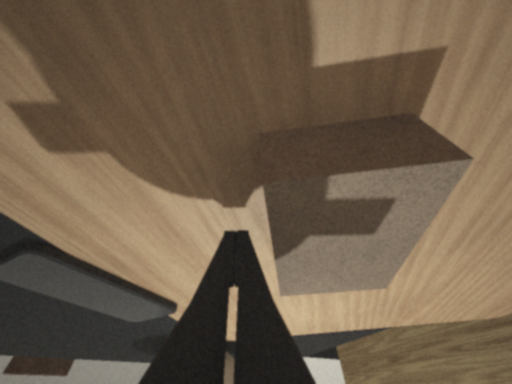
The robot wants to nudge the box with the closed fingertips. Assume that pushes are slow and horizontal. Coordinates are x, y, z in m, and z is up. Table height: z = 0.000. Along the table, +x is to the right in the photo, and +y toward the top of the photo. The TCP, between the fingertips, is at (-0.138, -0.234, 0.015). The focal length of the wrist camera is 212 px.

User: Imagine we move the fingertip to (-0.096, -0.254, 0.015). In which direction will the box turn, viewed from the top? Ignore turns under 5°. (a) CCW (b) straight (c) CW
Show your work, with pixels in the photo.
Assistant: The push goes from (236, 233) to (305, 252).
In the photo, it goes mostly right.
The center of mass is at (332, 223).
The push's line passes below the center of mass.
Pushing right, below the center of mass, turns it counterclockwise.
Answer: a

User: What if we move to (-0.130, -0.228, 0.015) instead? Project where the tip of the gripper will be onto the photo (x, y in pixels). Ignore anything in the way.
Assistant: (251, 227)

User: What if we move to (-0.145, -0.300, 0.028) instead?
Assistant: (231, 303)
